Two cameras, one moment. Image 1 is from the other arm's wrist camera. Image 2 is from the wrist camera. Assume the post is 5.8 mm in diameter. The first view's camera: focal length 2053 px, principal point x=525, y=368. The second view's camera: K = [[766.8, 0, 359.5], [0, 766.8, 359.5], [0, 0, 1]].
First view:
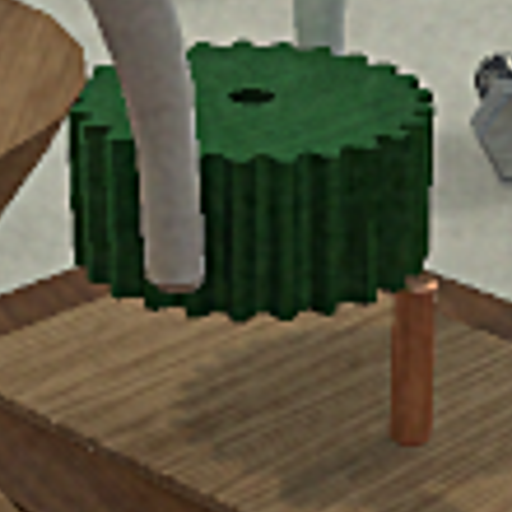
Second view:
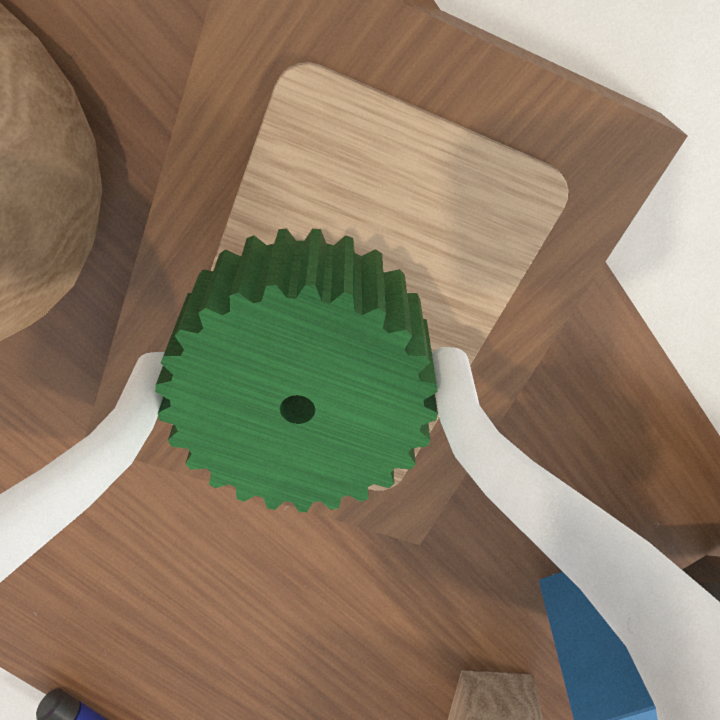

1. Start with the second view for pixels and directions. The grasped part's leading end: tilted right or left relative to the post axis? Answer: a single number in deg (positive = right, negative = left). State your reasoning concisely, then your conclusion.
Leading end at x=304, y=342
20 mm back along its center line: x=298, y=404
If it were straight, that would be at x=298, y=404
The difference has a component of 0.1 px left
At about 5.85 px/mm, that's 0.1 / 5.85 = 0.0 mm
Its back end leans asin(0.0 / 20) = 0° that way
=> 0
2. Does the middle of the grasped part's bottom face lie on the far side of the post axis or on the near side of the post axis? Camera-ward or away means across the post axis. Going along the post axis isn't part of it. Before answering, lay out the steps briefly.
The second view: leading end at x=304, y=342, post at x=304, y=436
The first view: leading end at x=252, y=247, post at x=415, y=279
Let g be the gap along the axis, d the offset away from the second view's camera, and s the offset to the right in the second view
s ≈ -1.8 mm
In the second view it looks -17.9 mm out along the axis: 0.63 g + 0.78 d + 0.01 s = -17.9
In the first view it looks 3.6 mm out along the axis: 0.91 g - 0.17 d + 0.37 s = 3.6
Solving: g = 0.4 mm, d = -23.2 mm
=> near side
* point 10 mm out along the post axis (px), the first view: x=417, y=209
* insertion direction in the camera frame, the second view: [0.00, -0.55, 0.84]
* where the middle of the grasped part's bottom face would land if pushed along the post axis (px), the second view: x=304, y=341
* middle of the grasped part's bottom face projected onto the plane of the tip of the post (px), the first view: x=252, y=250
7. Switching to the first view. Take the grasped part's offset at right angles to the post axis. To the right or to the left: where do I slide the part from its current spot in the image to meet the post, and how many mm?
To the right, 21.7 mm
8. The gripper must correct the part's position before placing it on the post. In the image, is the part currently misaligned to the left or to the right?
To the left
